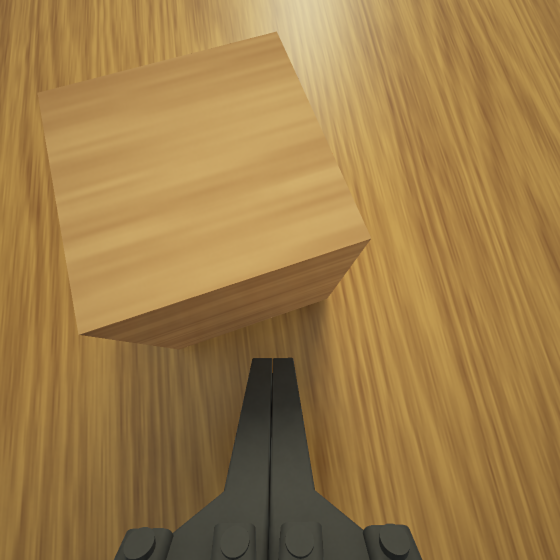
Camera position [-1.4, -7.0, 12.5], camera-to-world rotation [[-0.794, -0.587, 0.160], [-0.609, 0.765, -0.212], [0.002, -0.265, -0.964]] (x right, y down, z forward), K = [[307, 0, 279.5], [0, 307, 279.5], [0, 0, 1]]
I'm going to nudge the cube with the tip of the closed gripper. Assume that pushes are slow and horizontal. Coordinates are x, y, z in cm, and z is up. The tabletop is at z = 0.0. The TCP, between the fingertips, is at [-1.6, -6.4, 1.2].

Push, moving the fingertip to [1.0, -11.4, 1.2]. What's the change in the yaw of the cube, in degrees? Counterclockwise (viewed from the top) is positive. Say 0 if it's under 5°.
38

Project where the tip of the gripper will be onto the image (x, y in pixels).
[297, 236]

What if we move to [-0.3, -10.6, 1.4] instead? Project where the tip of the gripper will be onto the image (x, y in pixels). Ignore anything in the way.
[314, 269]

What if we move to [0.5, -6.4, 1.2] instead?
[227, 346]
